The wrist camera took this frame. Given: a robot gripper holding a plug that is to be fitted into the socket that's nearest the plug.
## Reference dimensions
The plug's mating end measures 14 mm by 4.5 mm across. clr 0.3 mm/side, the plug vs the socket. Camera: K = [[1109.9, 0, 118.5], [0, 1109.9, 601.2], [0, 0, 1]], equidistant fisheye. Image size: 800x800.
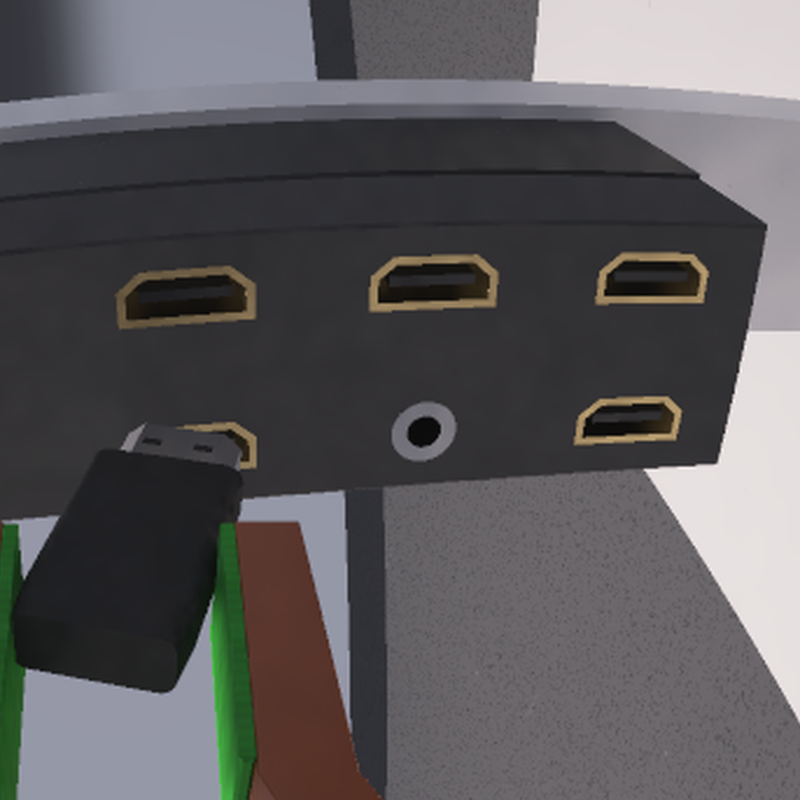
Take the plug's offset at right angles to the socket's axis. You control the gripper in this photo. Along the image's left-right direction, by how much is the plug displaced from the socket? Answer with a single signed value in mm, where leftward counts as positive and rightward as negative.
+1 mm
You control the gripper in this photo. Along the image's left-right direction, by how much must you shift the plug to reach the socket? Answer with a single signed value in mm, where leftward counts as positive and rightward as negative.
-1 mm
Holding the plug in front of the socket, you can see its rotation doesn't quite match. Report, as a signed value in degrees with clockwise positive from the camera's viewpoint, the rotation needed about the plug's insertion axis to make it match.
-4 degrees
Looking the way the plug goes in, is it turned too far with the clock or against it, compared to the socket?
With it
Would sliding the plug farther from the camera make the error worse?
No
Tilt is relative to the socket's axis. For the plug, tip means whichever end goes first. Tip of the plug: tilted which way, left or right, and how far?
18° to the right
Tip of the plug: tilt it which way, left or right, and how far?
18° to the left
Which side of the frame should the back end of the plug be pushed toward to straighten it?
Right
